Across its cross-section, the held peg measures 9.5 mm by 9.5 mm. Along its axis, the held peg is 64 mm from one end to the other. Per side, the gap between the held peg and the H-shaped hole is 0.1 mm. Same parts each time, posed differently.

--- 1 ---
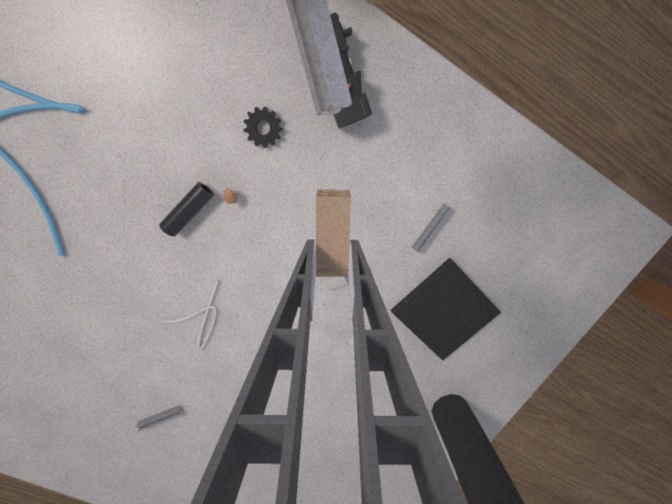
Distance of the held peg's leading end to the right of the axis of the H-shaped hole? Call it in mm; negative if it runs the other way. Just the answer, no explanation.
0.0
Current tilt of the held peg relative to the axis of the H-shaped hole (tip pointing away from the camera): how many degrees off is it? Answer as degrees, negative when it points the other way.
-12.3
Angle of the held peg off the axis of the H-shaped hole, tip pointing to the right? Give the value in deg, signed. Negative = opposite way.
16.2

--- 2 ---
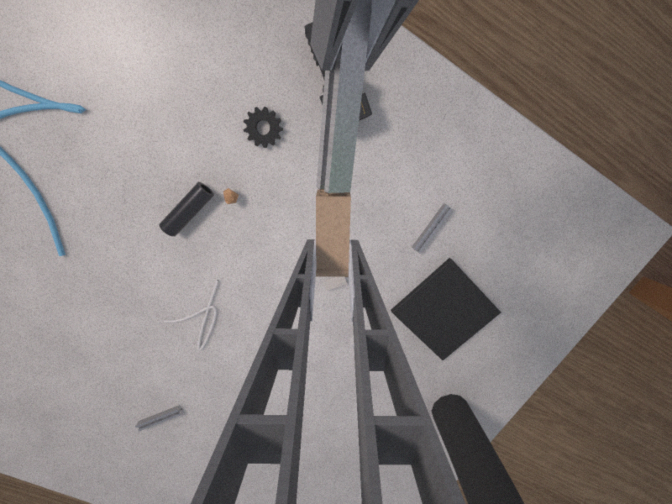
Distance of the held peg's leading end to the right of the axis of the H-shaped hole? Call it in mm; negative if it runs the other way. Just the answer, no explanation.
-0.2
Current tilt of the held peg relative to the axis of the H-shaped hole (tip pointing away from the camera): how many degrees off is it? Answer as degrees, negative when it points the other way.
0.3
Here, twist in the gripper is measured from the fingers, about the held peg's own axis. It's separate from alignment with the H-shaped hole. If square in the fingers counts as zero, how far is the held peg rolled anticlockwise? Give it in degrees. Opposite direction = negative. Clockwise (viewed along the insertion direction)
2.1
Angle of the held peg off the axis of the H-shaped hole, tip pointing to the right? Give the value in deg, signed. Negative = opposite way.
-4.8

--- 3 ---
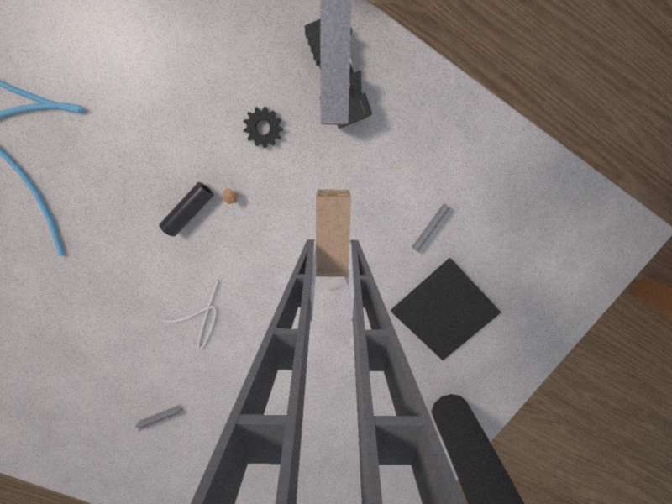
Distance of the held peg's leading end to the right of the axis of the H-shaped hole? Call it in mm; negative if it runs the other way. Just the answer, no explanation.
0.0
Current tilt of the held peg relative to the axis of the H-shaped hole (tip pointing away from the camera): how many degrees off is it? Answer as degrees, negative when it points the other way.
0.0
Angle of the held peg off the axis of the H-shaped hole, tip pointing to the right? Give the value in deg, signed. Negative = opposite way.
0.0

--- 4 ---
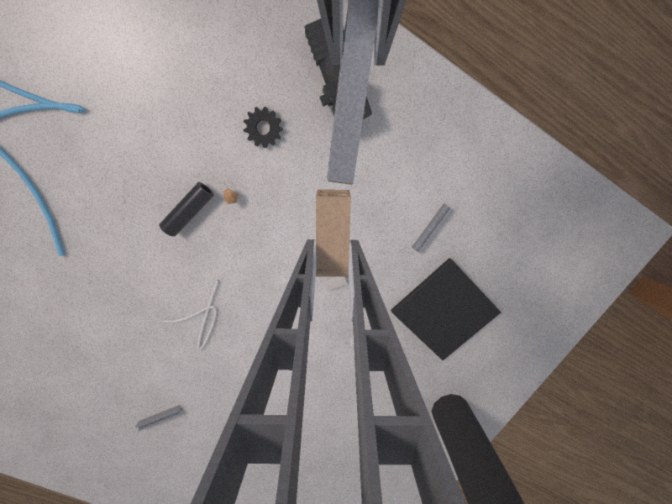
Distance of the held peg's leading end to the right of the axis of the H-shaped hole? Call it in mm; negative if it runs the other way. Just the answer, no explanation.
2.2
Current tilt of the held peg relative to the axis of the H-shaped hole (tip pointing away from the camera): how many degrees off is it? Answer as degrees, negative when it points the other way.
-3.9
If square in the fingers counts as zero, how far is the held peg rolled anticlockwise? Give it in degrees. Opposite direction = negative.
5.6
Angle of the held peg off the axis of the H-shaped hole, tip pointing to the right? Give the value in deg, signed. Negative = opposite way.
-6.6

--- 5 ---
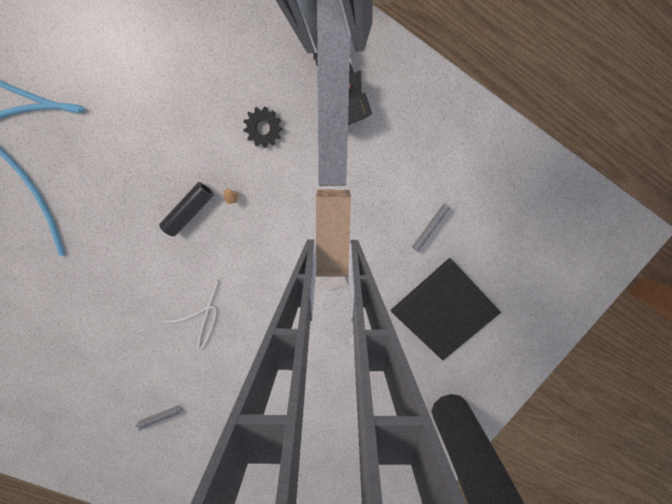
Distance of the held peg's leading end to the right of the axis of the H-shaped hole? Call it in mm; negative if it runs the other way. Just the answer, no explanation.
-0.5
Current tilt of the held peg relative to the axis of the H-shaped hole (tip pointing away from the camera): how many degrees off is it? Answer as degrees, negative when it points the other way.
0.3
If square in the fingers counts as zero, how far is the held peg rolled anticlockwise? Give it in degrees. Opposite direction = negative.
23.2
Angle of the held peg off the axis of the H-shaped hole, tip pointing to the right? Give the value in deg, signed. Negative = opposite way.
0.3

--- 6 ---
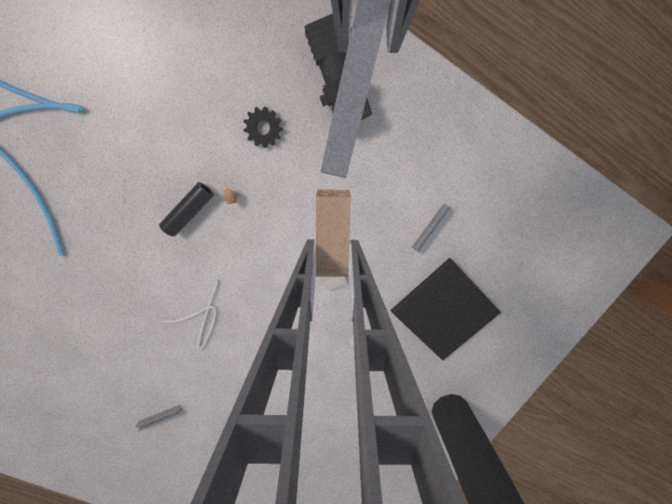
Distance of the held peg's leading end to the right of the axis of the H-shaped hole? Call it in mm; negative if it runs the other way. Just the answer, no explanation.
-0.2
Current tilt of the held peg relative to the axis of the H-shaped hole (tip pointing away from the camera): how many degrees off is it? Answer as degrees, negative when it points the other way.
-0.3
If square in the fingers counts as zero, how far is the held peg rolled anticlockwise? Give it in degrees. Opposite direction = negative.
0.0
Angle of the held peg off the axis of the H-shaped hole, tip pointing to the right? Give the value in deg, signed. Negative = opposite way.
-12.7

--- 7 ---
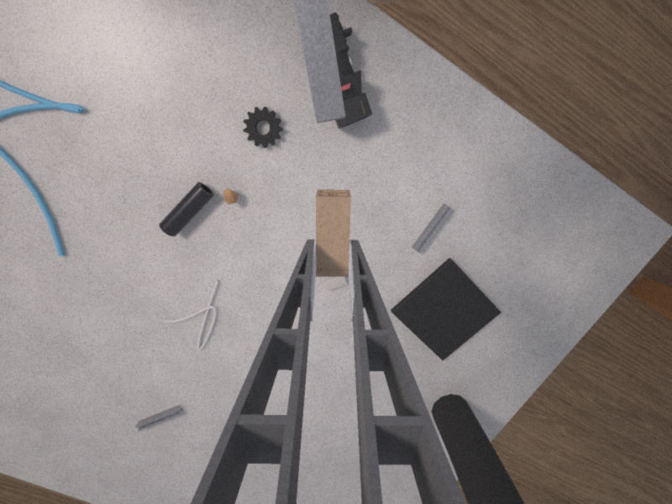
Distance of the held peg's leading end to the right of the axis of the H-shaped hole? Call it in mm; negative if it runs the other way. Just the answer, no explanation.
-1.1
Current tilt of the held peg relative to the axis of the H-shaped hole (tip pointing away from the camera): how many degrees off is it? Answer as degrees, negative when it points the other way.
0.4
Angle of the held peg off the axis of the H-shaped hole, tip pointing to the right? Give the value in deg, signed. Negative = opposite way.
11.0

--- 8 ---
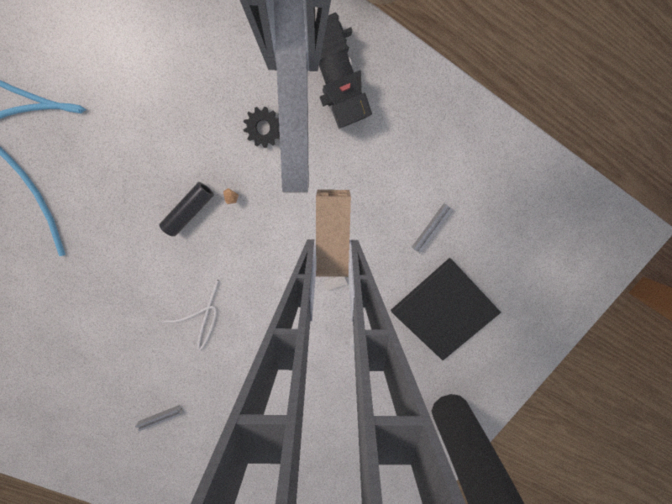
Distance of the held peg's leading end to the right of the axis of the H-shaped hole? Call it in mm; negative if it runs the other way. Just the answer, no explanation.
-14.3
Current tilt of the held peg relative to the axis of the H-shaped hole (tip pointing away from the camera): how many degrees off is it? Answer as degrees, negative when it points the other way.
2.1
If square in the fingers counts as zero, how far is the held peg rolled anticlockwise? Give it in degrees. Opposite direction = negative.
0.0
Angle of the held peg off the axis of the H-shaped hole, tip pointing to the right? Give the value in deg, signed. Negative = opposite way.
-0.1
